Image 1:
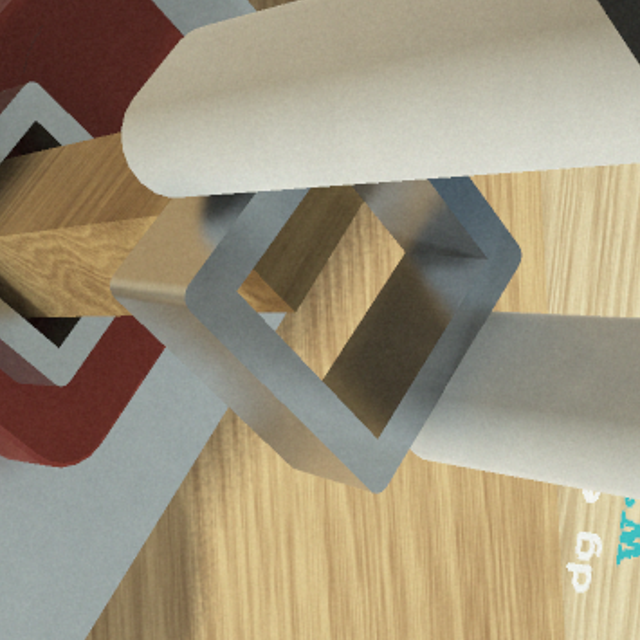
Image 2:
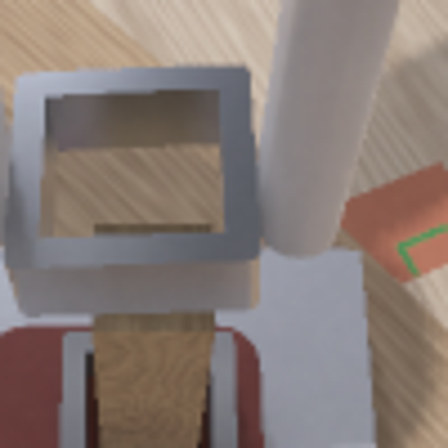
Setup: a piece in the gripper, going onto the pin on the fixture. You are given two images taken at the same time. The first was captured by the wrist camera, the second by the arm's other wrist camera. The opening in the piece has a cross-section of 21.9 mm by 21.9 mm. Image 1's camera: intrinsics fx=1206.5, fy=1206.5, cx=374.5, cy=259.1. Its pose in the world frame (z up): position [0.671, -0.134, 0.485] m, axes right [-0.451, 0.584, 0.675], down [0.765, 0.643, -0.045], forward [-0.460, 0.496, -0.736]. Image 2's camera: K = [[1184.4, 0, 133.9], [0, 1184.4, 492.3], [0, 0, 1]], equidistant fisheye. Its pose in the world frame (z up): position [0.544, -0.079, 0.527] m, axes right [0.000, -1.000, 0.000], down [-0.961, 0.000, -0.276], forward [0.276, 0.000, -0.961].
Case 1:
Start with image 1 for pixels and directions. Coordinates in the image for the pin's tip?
(285, 204)
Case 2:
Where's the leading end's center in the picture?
(292, 265)
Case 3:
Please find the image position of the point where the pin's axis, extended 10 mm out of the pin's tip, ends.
(349, 196)
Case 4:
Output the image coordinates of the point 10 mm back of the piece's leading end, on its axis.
(360, 272)
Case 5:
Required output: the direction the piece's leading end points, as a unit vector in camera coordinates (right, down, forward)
[-0.68, -0.06, 0.73]
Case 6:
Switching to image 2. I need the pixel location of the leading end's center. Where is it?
(138, 214)
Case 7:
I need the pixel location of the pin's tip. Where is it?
(153, 276)
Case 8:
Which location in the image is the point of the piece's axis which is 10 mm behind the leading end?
(132, 169)
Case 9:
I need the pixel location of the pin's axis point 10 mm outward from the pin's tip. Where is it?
(154, 240)
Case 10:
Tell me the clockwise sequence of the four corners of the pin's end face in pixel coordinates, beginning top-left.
(93, 223), (212, 223), (215, 331), (91, 331)
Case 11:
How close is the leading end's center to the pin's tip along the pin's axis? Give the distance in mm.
4.5 mm
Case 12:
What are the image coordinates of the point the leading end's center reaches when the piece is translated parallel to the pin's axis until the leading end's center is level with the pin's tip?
(138, 230)
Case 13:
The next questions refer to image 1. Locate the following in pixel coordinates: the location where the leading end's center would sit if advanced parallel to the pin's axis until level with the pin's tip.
(264, 267)
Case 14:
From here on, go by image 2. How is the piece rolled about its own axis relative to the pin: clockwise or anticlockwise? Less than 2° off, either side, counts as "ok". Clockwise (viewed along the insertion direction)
ok
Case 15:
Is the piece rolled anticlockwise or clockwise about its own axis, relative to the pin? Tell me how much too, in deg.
0°
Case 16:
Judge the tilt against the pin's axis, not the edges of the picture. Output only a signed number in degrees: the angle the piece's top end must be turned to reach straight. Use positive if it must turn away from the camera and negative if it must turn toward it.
-5
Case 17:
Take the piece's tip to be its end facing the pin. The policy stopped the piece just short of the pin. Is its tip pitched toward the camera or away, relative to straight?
Its tip is pitched toward the camera.
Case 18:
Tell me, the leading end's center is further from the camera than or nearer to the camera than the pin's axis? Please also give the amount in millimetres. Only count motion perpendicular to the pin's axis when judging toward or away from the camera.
further, 6.8 mm
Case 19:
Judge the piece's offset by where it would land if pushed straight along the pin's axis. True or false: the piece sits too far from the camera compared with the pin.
True
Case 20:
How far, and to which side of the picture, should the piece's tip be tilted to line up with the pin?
4° to the left
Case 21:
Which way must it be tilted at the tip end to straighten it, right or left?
left
